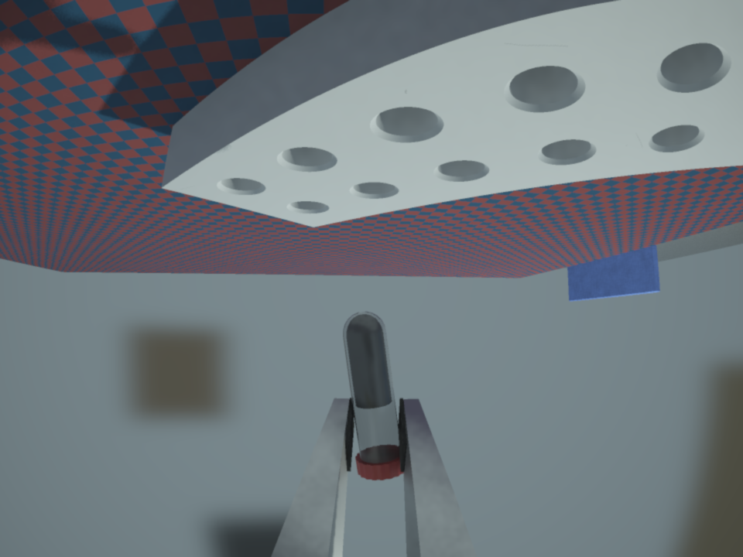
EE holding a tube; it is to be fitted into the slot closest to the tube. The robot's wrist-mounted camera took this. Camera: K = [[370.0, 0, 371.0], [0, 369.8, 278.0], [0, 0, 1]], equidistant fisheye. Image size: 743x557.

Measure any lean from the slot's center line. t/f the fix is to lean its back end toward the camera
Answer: true
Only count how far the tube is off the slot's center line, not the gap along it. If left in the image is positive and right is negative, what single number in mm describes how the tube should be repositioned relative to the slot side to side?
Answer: -3.9 mm
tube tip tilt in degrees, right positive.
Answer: -7.5
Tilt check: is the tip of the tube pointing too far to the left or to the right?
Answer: left
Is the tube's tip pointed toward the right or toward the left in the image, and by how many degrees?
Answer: Toward the left, 7.5°
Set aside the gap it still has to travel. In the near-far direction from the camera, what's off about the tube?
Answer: It's too near the camera.
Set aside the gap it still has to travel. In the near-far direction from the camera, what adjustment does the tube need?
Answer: Move it farther from the camera.
